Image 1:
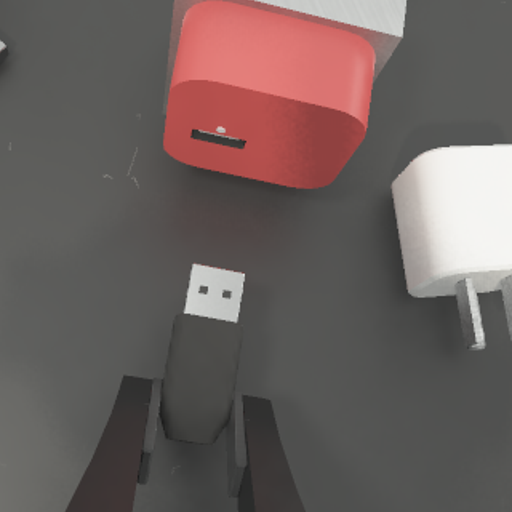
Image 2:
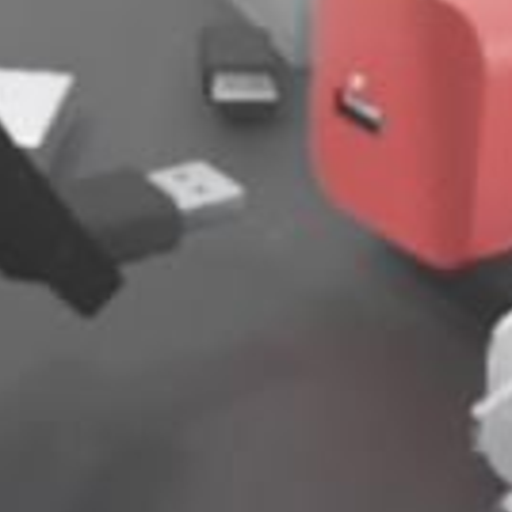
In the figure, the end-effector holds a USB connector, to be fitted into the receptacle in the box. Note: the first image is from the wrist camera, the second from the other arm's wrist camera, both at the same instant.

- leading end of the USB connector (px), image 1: (218, 270)
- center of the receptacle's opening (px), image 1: (218, 139)
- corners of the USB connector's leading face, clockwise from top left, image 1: (192, 262), (245, 272), (242, 277), (191, 267)
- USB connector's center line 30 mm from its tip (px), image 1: (195, 401)
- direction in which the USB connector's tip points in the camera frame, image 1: [0.14, -0.96, 0.24]
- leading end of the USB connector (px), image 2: (222, 188)
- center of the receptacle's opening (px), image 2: (356, 112)
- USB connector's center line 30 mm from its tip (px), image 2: (47, 236)
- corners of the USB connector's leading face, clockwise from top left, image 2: (200, 160), (244, 190), (244, 216), (200, 187)
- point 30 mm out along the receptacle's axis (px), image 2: (201, 153)
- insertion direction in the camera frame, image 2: [0.80, -0.32, 0.51]
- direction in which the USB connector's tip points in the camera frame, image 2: [0.80, -0.32, 0.51]
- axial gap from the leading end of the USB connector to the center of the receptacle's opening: 29.6 mm
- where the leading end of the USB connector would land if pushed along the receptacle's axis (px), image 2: (375, 146)
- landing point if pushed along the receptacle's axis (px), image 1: (238, 151)

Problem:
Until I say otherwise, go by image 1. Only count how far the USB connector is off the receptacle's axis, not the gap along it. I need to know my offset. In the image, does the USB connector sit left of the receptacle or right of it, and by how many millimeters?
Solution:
Right of it, 5.0 mm

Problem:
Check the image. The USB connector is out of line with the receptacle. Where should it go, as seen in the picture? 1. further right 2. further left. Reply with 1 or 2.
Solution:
2

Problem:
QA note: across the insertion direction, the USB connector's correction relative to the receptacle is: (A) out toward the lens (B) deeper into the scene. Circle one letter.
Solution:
A

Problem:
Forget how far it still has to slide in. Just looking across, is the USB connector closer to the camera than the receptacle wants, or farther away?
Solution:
farther away

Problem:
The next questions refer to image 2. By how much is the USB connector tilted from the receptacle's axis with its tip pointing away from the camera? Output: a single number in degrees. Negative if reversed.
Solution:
0.0

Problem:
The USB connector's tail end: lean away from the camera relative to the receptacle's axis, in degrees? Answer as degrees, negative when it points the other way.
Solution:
0.0
